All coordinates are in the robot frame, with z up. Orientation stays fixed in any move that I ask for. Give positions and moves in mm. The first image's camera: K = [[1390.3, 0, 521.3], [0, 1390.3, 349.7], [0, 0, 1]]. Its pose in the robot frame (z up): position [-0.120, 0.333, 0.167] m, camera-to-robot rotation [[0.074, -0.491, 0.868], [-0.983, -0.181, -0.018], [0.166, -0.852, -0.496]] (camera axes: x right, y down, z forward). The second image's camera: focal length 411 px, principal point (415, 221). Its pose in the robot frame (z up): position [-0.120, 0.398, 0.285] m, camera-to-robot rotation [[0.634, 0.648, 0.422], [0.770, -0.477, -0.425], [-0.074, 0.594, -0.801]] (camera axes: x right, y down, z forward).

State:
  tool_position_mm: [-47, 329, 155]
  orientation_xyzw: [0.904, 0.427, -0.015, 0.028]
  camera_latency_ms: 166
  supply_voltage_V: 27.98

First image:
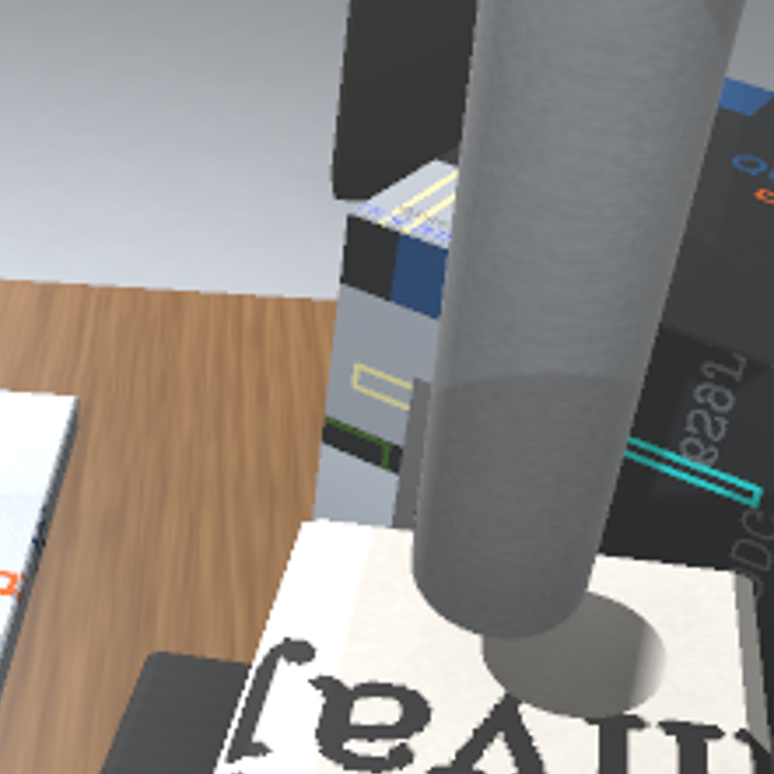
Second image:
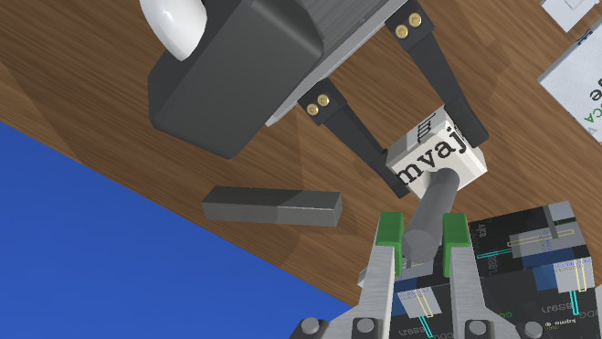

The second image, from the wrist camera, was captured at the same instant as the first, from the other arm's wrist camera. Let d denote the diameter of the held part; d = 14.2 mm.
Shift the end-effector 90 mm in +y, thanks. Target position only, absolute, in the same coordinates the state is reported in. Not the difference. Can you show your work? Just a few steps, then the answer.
Now at [-47, 329, 155]
Move by [0, 90, 0]
x: -47 + 0 = -47
y: 329 + 90 = 419
z: 155 + 0 = 155
=> [-47, 419, 155]
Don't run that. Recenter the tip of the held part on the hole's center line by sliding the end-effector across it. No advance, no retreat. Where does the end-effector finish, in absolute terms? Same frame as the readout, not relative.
[-49, 322, 155]
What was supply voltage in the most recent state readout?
27.98 V
